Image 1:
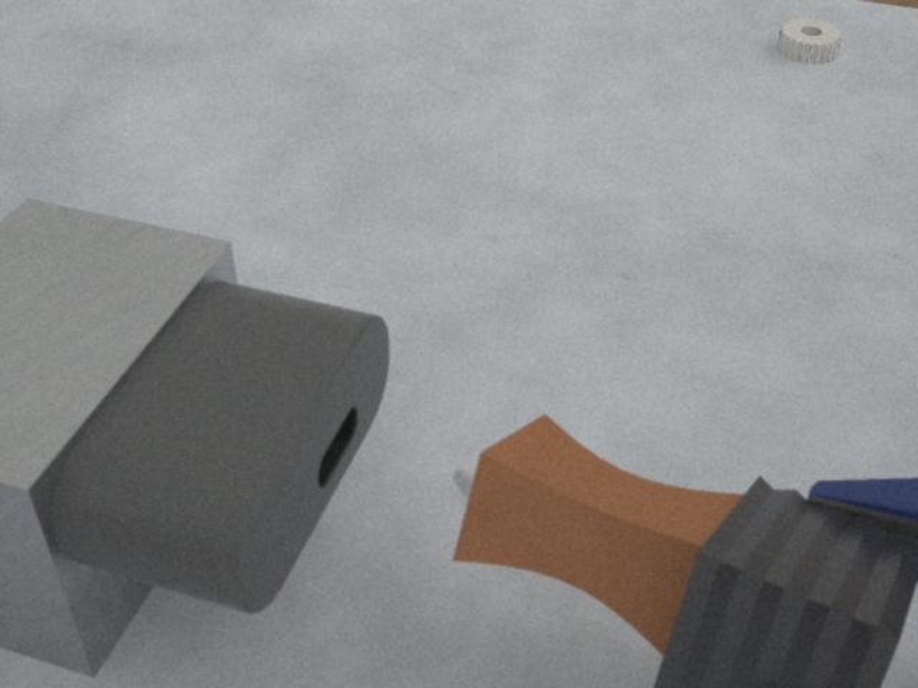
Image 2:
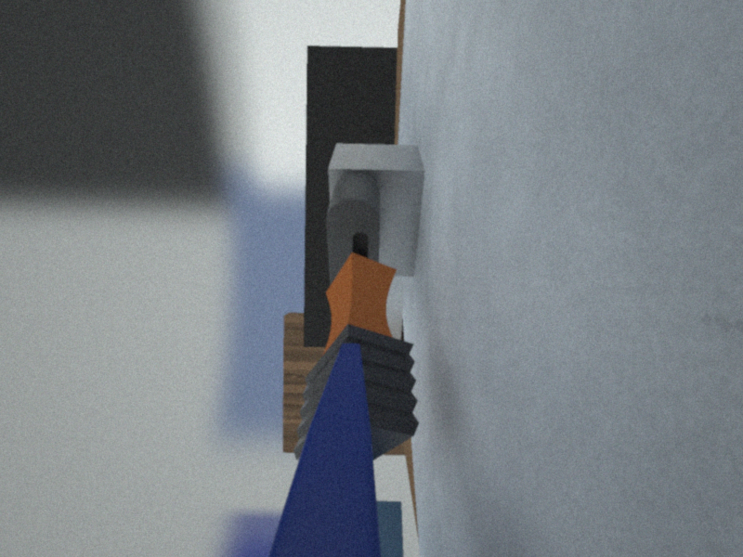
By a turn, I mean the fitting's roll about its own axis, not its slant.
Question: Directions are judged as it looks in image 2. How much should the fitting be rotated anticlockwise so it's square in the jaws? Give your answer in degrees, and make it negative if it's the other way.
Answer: 26

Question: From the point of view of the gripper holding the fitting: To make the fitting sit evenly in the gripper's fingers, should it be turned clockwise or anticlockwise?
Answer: anticlockwise

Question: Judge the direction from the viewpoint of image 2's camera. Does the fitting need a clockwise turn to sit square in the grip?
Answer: no

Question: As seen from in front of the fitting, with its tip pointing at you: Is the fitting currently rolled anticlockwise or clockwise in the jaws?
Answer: anticlockwise
